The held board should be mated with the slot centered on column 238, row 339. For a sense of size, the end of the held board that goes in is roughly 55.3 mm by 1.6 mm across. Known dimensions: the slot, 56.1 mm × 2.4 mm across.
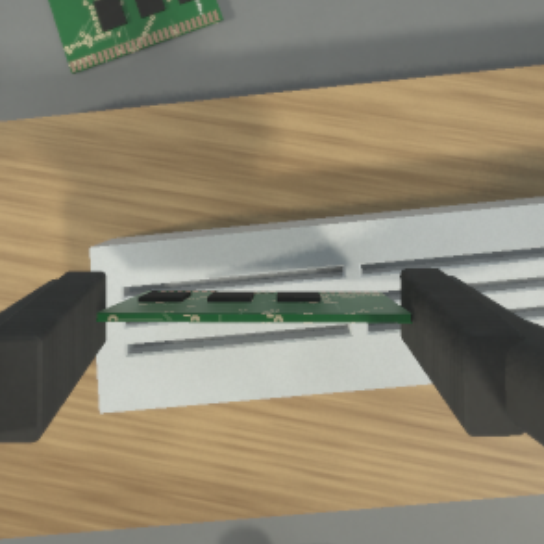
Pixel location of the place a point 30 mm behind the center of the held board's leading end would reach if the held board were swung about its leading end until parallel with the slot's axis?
(255, 331)
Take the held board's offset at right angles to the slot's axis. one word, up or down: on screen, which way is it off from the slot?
up
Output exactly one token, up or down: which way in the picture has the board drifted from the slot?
up
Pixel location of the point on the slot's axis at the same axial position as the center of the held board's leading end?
(235, 349)
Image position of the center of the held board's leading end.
(262, 294)
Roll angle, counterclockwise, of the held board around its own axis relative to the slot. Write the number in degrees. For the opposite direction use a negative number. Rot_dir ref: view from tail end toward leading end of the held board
-5
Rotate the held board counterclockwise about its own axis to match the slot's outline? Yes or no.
Yes
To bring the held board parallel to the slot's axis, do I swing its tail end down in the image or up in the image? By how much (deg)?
Down, 6°
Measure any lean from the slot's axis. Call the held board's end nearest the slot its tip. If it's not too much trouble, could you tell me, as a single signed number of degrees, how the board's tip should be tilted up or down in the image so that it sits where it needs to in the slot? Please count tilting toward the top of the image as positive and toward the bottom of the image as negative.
+6°
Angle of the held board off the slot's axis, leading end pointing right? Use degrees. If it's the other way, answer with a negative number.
1
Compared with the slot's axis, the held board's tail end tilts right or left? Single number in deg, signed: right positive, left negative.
-1
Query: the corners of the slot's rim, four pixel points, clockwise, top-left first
(126, 345), (349, 324), (350, 334), (127, 354)
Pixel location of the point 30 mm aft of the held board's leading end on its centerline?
(254, 313)
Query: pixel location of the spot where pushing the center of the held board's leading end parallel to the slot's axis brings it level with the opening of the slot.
(263, 287)
